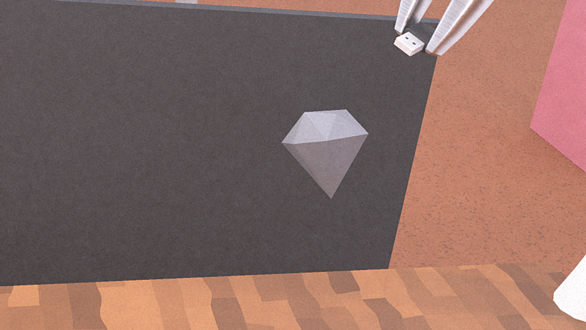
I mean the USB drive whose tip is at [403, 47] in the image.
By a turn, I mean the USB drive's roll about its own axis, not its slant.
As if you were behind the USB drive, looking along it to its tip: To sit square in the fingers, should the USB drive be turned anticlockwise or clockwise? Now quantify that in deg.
clockwise, 8°
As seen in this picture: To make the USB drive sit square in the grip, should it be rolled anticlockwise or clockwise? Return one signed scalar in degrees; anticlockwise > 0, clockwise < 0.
8
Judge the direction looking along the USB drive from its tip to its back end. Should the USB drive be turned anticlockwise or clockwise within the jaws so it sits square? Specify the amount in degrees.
anticlockwise, 8°
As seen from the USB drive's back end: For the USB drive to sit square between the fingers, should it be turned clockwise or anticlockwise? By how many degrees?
clockwise, 8°
